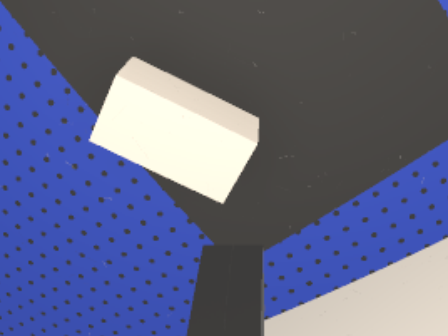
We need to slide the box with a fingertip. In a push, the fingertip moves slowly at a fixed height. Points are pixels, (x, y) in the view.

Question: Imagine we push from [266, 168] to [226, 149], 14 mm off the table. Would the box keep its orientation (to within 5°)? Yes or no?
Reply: Yes
